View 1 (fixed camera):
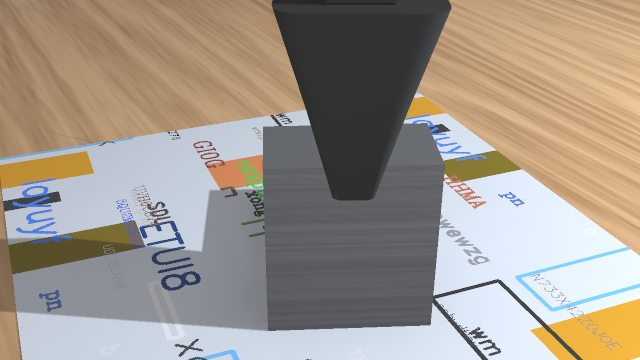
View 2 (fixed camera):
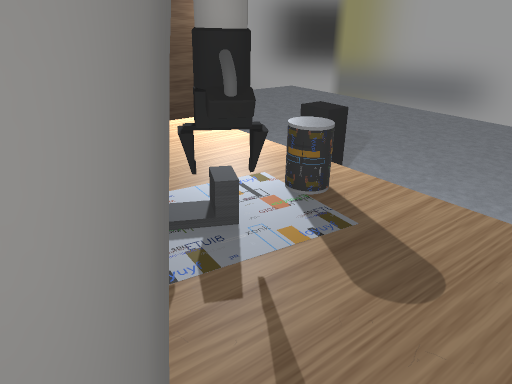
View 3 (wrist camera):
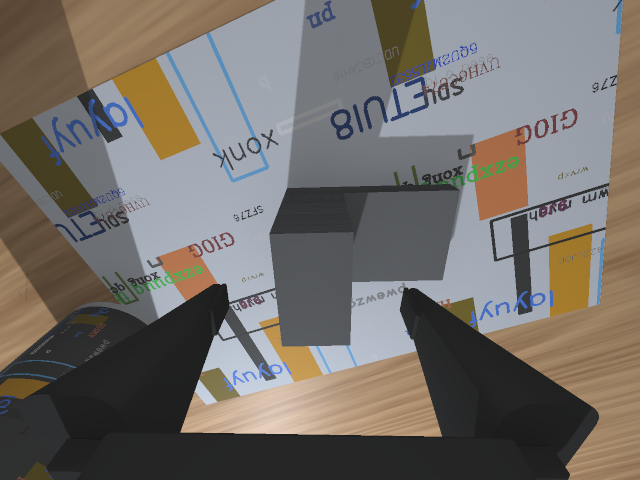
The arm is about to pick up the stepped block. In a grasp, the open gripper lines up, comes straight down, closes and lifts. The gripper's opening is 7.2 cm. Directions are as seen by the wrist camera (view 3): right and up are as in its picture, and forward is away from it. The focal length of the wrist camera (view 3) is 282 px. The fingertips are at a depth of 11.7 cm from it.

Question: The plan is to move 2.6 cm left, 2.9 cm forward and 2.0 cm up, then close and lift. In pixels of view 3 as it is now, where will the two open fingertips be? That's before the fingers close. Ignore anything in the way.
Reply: (197, 245) and (335, 248)

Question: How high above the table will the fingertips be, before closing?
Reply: 3.2 cm

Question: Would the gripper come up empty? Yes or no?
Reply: Yes

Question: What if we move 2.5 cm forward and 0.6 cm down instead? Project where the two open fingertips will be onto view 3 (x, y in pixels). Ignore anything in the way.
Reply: (244, 297) and (387, 300)

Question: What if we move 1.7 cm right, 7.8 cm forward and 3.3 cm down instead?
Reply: (288, 321) and (392, 323)

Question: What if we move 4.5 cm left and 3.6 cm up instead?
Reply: (120, 208) and (294, 212)

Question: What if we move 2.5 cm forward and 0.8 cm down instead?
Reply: (244, 300) and (387, 303)

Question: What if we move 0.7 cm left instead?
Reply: (212, 295) and (385, 298)

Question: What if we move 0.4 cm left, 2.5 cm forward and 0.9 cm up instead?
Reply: (236, 267) and (379, 270)

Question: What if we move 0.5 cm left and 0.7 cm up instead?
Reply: (217, 278) and (390, 282)

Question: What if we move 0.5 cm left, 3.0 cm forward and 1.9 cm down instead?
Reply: (236, 320) and (374, 323)
